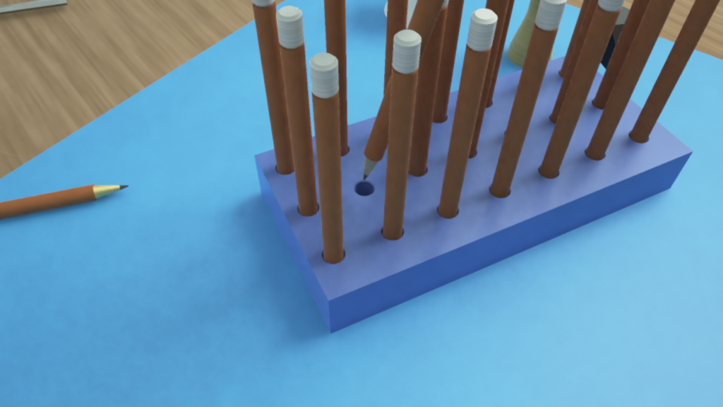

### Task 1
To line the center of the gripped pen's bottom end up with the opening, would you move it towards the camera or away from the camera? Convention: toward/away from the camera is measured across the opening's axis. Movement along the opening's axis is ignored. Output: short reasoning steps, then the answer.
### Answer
Bottom at (364, 179), opening at (364, 187)
Gap along the axis ≈ 9.4 mm
Pushed straight in, it lands at (364, 194)
Its miss has a component of 6.3 px towards the camera
Scale that way ≈ 1.75 px/mm
Offset = 6.3 / 1.75 = 3.6 mm
So: Away
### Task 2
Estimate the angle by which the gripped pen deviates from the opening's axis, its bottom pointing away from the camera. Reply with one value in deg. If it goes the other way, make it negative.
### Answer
-1
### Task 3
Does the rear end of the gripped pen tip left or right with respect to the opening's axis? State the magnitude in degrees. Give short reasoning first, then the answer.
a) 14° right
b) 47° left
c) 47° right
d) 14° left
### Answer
Bottom at (364, 179)
50 mm back along its center line: (399, 85)
If it were straight, that would be at (365, 82)
The difference has a component of 33.7 px right
At about 2.85 px/mm, that's 33.7 / 2.85 = 11.8 mm
Its rear end leans asin(11.8 / 50) = 14° that way, so its bottom points left
So: a
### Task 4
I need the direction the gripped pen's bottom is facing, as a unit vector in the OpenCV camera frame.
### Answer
[-0.24, 0.63, 0.74]
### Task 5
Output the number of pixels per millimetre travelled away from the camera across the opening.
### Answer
1.7
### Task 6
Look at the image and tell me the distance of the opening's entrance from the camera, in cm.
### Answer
25.1 cm
